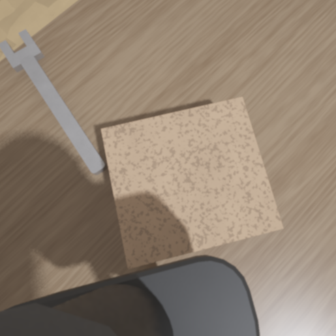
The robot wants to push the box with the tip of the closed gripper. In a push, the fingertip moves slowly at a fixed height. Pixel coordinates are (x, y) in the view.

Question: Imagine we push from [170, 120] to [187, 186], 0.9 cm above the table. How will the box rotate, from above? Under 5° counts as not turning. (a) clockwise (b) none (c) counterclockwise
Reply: b

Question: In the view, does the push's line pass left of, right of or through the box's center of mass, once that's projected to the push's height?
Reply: Through it

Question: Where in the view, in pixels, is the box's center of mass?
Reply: [189, 185]

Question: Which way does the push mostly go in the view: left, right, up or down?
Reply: down
